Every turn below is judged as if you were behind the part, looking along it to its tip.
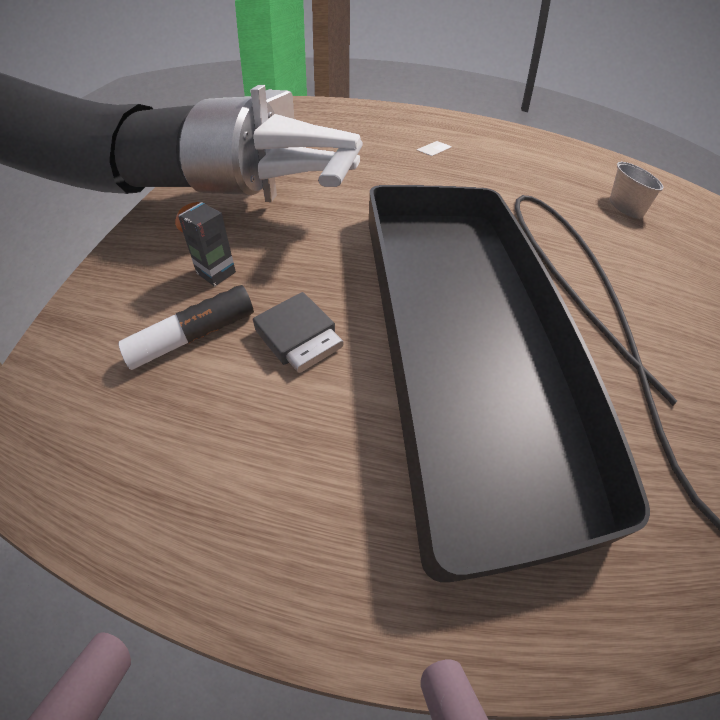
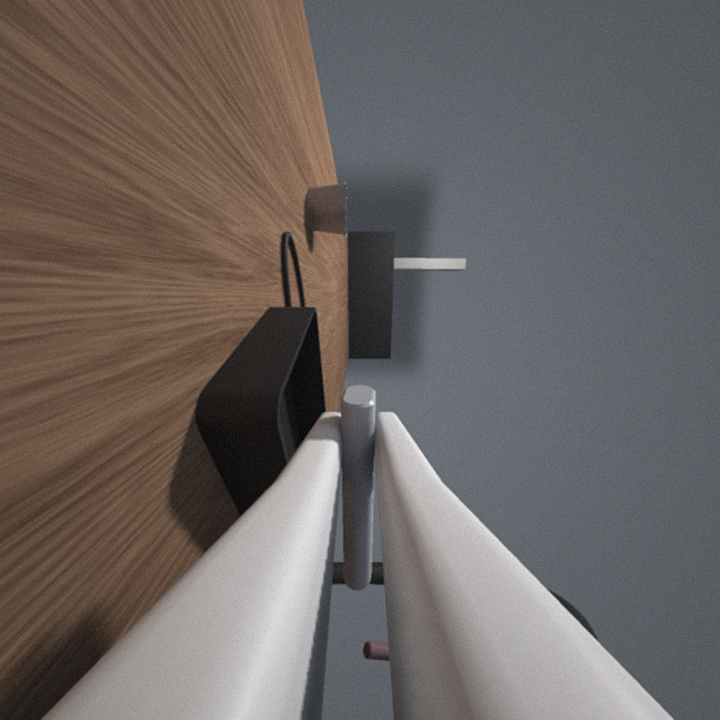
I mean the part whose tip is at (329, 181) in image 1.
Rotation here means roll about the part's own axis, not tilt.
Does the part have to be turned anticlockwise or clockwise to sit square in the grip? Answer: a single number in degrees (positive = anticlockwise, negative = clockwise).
5
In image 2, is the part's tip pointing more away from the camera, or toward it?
away
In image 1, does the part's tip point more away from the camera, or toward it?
toward
